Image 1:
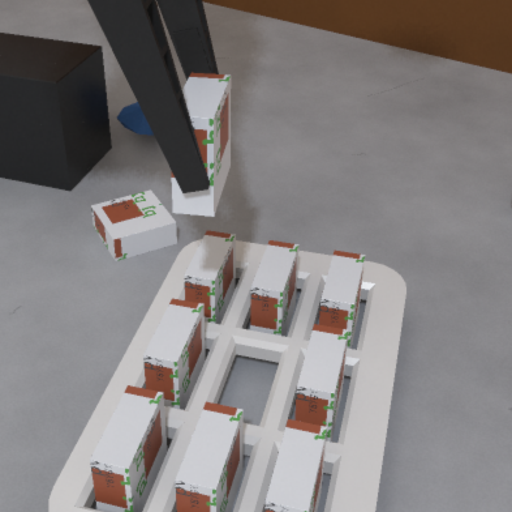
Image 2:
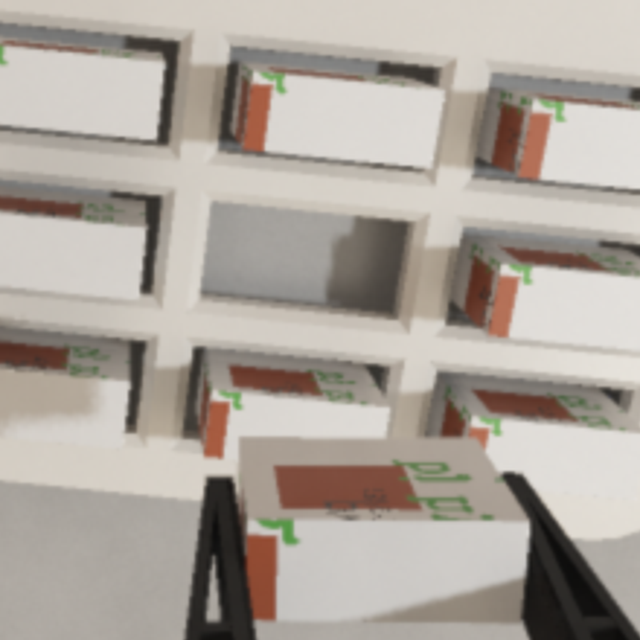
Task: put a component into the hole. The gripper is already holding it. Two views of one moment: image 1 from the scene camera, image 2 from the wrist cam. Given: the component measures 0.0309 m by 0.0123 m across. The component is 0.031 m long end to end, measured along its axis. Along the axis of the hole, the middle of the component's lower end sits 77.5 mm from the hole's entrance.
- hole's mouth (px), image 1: (247, 378)
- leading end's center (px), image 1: (203, 188)
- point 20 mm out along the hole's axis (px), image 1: (247, 336)
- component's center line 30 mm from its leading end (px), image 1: (201, 98)
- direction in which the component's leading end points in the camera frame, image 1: [0.01, 0.85, 0.53]
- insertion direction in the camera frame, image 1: [0.02, 0.83, 0.56]
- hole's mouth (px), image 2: (307, 263)
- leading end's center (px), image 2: (354, 481)
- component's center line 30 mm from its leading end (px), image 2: (383, 567)
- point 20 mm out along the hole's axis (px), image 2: (320, 285)
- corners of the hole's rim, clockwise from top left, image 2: (211, 202), (417, 223), (400, 322), (198, 302)
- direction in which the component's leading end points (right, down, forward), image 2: [0.07, -0.33, 0.94]
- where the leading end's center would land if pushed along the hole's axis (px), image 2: (293, 343)
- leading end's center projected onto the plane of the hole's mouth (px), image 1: (207, 369)
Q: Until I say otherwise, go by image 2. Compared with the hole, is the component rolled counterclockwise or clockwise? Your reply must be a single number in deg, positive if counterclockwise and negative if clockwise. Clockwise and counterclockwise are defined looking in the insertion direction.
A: 6.3
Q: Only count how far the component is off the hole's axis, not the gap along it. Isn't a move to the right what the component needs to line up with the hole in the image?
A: Yes
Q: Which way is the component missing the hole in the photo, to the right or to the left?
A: It's missing it to the left.
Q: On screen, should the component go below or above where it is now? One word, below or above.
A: above
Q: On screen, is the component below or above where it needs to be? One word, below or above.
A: below
